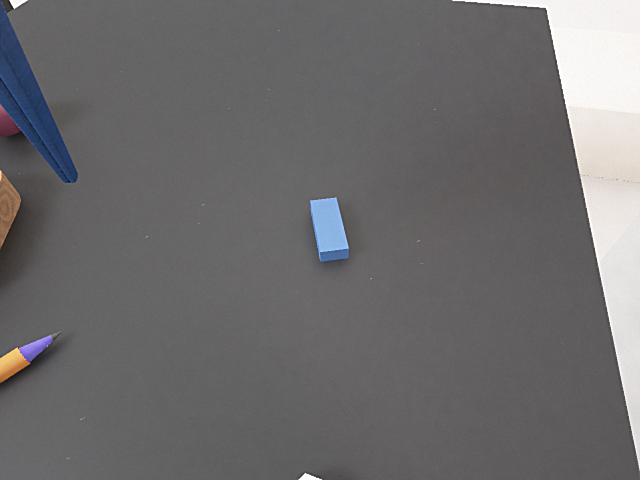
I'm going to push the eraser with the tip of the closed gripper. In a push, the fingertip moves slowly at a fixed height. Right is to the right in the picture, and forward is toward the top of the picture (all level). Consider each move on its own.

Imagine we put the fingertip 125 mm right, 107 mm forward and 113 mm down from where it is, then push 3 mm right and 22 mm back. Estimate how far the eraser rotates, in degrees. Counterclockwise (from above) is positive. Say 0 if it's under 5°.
0

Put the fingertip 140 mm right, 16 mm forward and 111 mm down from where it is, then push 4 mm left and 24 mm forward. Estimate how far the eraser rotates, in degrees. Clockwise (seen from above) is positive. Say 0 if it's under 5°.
0

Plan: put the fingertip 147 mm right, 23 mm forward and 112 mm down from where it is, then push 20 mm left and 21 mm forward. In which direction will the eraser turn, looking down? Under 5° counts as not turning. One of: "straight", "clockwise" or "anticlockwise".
clockwise

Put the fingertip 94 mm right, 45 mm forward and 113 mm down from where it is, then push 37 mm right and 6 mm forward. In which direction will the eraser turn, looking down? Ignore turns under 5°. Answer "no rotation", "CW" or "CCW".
CCW

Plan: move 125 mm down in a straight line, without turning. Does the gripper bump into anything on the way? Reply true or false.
true

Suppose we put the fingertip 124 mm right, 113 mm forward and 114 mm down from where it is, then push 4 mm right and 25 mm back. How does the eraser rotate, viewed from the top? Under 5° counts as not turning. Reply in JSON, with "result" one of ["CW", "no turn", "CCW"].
{"result": "no turn"}

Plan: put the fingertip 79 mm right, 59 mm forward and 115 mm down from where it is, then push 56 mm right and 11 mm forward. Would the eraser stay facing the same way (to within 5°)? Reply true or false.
false

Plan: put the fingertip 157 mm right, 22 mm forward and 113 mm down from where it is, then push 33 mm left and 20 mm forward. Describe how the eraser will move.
It slides, and turns clockwise by about 20° (seen from above).

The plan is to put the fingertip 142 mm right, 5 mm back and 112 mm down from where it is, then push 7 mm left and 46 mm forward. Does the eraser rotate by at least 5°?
No
